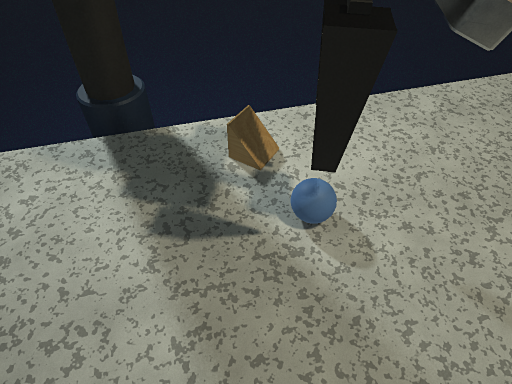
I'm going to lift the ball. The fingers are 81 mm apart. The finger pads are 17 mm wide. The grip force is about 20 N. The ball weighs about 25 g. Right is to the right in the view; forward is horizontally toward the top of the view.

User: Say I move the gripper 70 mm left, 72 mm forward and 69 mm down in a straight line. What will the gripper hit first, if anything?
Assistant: The wooden wedge
